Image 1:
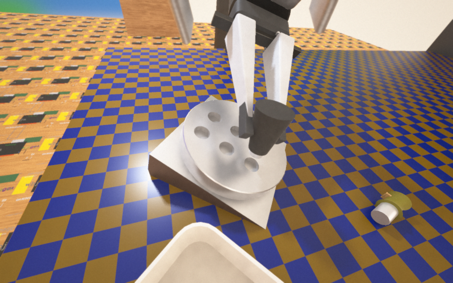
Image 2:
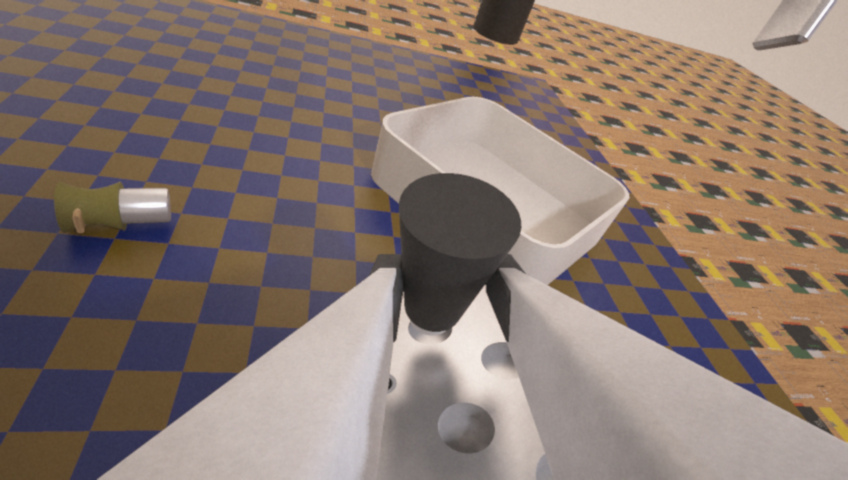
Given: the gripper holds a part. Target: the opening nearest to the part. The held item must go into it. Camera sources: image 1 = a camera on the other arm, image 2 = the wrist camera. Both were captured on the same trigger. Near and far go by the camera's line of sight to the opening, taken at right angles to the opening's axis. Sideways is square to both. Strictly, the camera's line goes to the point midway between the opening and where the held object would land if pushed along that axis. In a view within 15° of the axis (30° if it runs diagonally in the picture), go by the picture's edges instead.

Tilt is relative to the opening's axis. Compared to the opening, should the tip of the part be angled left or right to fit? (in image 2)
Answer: Right.
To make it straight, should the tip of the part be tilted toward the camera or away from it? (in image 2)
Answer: The tip should be tilted 13° toward the camera.
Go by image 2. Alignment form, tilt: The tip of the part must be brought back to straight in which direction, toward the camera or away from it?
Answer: The tip must be brought back 13° toward the camera.
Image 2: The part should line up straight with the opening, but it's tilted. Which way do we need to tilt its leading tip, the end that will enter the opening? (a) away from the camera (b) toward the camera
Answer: b
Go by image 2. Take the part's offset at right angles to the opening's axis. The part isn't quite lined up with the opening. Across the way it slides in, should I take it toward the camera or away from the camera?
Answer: away
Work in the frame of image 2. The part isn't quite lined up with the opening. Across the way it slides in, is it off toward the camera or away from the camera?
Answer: toward
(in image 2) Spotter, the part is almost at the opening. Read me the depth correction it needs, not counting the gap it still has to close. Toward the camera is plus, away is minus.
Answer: -7 mm
